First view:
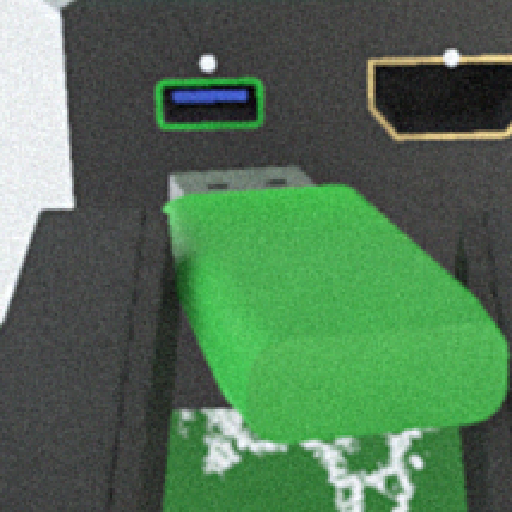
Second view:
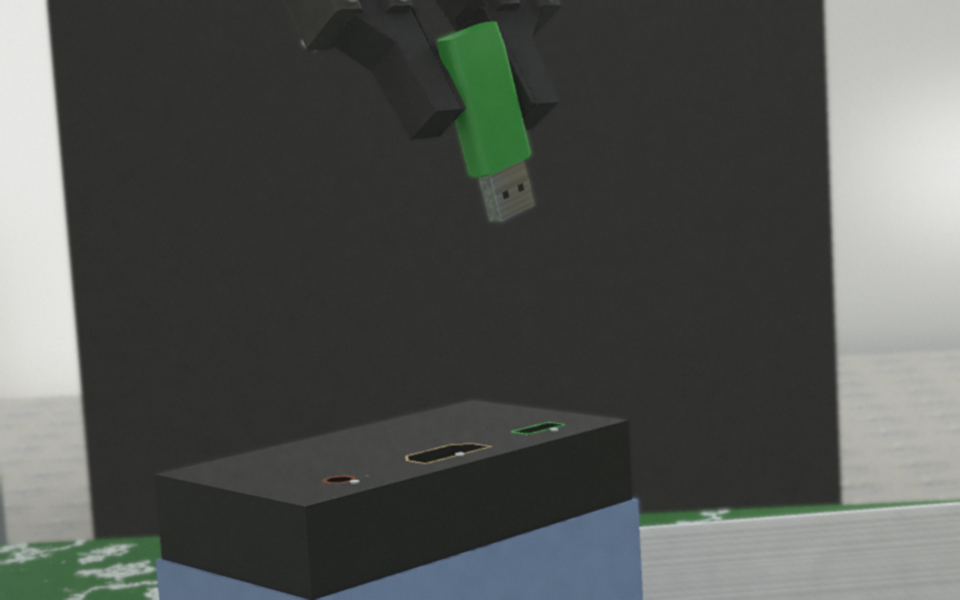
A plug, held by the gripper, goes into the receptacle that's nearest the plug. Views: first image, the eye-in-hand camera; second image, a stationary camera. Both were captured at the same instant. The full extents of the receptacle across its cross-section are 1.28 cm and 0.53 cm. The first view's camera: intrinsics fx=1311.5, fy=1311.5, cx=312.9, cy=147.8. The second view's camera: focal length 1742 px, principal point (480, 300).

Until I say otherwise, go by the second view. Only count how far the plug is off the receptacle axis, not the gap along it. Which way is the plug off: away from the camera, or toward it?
toward
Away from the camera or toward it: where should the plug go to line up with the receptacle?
Away from it
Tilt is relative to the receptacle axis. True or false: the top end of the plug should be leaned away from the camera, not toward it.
True
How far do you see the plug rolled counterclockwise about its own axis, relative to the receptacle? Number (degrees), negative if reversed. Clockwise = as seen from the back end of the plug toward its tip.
-1
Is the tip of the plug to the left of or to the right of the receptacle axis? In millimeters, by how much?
3 mm left
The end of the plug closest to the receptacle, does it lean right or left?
It leans right.
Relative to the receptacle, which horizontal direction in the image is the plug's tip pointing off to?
Right
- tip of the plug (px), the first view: (234, 193)
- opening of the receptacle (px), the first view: (209, 103)
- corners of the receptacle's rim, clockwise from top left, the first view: (160, 85), (257, 83), (258, 122), (162, 124)
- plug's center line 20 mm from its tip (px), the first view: (284, 257)
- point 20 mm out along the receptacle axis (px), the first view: (196, 135)
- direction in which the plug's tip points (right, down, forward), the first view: [-0.25, -0.22, 0.94]
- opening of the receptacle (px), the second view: (538, 428)
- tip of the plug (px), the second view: (512, 213)
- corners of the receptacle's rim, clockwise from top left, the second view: (512, 431), (548, 422), (563, 424), (527, 434)
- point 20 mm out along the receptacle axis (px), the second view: (533, 348)
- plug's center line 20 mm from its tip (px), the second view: (492, 134)
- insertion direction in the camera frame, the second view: [0.06, 0.99, 0.12]
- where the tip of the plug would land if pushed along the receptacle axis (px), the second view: (525, 433)
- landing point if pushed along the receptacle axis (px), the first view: (258, 89)
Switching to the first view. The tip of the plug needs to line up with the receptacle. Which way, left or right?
left
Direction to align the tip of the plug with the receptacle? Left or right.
left
